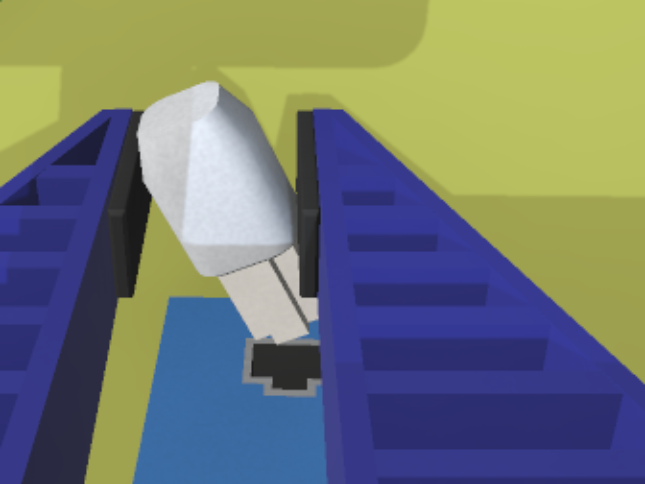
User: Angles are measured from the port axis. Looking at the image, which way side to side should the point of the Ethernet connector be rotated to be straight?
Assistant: Left
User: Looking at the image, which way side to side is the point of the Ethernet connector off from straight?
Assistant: Right
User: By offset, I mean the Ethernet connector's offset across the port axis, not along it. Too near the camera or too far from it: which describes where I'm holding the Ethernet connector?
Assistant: Too near the camera.
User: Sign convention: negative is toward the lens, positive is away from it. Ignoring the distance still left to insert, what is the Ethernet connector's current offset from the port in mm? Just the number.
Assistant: -2
